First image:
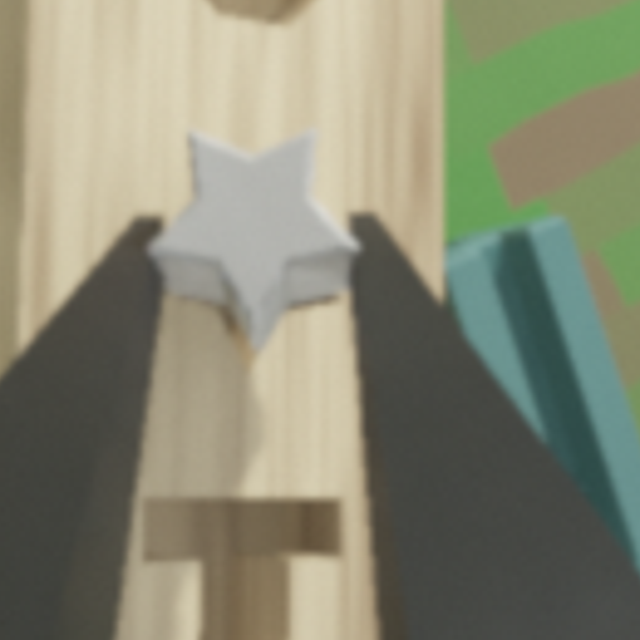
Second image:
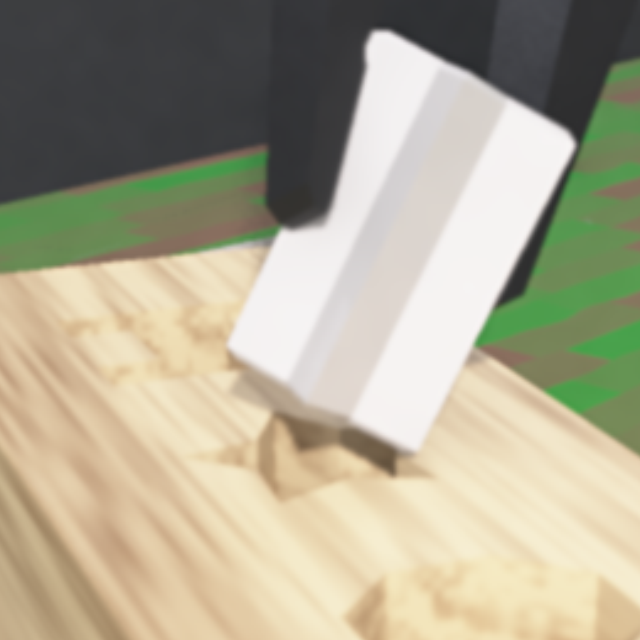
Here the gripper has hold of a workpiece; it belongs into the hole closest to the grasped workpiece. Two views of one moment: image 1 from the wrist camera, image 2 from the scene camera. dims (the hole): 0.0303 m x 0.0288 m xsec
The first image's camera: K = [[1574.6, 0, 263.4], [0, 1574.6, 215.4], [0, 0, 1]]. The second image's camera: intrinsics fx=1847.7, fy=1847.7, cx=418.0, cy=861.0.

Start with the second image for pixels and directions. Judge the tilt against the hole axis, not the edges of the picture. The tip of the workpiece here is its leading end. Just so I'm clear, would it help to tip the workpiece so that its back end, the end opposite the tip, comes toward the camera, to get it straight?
Yes

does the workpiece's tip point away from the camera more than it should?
no

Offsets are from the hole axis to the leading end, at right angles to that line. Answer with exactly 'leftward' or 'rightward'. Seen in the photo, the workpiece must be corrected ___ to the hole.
leftward

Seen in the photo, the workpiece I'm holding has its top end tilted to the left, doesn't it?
No

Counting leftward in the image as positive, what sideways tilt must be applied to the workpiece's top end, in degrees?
28°

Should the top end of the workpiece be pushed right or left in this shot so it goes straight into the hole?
Left.

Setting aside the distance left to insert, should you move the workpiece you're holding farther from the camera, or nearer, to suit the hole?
Nearer

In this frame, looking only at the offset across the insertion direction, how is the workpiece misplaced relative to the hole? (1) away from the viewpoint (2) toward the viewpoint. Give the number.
1

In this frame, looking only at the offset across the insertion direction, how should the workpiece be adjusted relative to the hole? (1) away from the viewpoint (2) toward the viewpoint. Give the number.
2
